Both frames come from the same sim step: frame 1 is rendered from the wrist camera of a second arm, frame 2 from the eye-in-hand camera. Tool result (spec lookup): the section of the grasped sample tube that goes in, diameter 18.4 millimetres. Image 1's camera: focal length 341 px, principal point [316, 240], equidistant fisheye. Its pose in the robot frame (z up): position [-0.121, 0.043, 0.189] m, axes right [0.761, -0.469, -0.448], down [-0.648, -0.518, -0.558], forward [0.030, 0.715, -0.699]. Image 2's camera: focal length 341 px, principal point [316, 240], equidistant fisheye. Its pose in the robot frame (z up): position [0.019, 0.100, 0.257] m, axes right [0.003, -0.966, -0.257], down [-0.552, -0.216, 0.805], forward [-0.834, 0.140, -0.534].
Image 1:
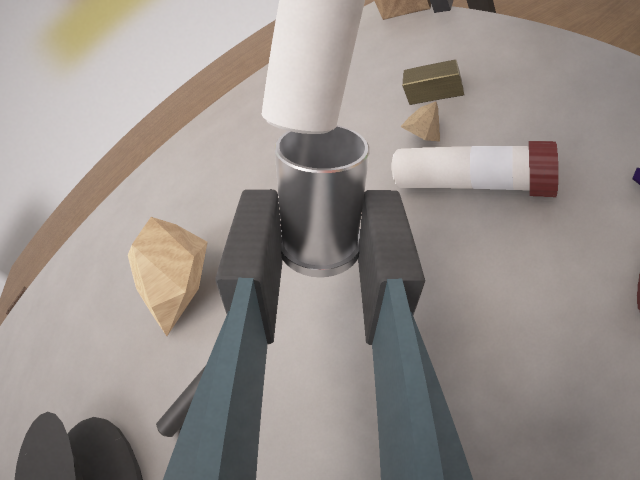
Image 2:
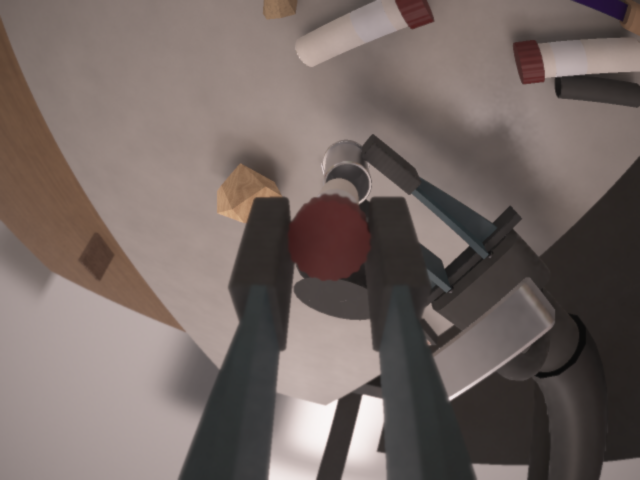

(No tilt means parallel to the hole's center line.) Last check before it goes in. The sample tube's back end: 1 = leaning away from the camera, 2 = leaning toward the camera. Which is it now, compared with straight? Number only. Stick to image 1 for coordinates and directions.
1
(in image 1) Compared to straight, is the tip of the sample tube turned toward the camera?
Yes
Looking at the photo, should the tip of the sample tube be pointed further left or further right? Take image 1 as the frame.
It should be pointed further right.
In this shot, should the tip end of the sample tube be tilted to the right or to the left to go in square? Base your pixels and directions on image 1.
It should be tilted to the right.
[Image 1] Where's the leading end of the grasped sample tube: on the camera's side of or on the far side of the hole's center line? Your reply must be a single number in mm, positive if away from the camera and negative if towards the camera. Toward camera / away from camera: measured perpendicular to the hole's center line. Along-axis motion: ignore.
1.0
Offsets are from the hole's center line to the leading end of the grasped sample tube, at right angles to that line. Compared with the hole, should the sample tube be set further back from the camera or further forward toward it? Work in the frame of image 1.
Further forward
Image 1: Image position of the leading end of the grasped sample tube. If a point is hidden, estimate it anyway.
[298, 122]
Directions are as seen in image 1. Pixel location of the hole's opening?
[322, 144]
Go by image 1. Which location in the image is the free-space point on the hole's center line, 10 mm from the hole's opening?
[323, 108]
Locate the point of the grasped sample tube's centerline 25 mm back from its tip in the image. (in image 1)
[317, 21]
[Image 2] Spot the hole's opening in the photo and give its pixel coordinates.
[347, 184]
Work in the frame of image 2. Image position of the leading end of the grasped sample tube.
[338, 197]
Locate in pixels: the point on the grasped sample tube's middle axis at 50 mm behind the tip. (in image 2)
[332, 222]
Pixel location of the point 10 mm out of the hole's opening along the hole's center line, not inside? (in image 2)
[348, 192]
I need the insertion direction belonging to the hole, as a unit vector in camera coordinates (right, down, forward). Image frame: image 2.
[0.06, -0.51, 0.86]
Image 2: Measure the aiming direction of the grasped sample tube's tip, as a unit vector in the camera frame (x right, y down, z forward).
[0.10, -0.29, 0.95]
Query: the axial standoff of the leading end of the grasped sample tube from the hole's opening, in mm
5.8 mm
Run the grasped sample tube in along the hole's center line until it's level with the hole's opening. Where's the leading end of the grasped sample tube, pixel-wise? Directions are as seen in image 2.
[338, 192]
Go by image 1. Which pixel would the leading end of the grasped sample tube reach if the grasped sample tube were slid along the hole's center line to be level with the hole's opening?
[299, 142]
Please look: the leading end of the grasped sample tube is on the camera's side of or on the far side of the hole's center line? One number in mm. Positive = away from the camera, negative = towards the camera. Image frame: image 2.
4.0
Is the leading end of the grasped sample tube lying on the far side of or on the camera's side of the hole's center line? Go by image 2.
far side
